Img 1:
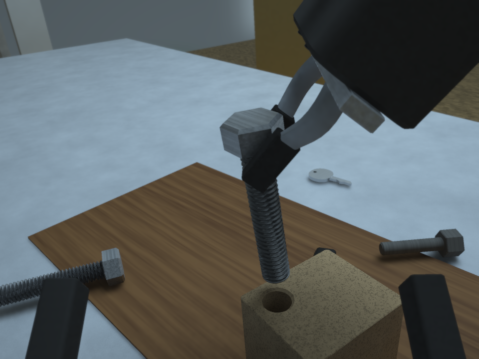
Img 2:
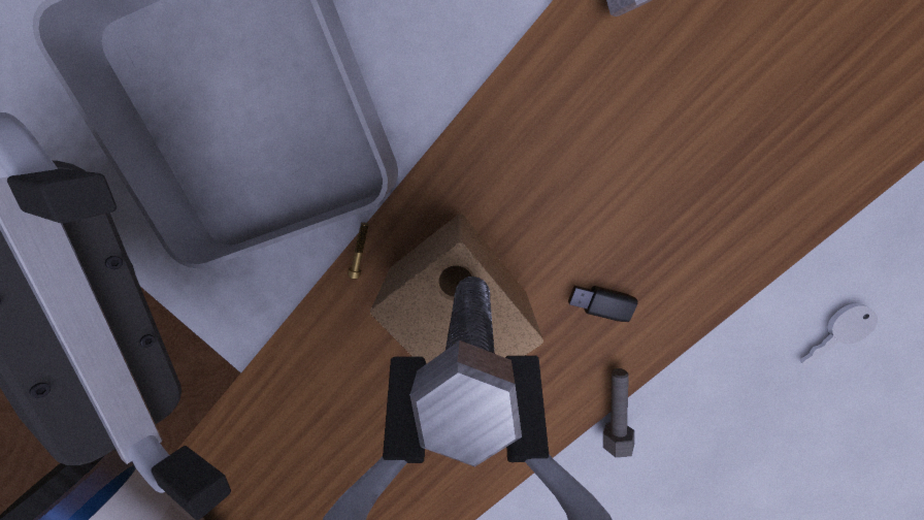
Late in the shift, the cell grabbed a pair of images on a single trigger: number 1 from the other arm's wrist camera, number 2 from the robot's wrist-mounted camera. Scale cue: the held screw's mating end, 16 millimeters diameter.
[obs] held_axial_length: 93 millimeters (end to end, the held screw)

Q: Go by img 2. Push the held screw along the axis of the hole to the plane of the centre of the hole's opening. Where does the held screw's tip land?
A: (472,282)
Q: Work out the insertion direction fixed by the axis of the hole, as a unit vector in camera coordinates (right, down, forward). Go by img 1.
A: [0.07, 0.89, 0.46]
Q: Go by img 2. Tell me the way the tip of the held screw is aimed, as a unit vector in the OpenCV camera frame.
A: [0.05, -0.25, 0.97]
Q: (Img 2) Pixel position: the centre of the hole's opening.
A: (455,282)
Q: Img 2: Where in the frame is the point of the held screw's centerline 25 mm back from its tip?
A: (471,312)
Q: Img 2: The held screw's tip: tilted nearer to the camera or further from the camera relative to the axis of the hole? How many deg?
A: 5° further
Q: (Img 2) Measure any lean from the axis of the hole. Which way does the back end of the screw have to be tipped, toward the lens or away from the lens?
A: Away from the lens
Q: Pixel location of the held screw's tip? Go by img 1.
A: (276,274)
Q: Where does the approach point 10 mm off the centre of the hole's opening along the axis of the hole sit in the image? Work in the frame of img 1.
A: (276,285)
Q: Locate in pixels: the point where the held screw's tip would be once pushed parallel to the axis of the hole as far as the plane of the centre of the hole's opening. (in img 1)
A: (276,289)
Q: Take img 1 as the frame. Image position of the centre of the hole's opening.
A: (276,299)
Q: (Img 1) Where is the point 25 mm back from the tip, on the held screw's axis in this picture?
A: (270,238)
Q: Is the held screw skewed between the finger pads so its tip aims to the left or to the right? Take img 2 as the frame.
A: right
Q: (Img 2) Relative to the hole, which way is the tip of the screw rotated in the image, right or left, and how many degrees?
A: Right, 2 degrees
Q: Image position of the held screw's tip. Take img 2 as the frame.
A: (472,292)
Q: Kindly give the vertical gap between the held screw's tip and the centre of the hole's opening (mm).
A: 11.1
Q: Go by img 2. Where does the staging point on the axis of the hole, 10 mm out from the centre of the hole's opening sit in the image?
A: (455,291)
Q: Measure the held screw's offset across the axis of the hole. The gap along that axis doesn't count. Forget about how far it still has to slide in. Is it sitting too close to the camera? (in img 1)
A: No
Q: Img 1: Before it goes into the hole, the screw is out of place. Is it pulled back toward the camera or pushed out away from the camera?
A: Pushed out
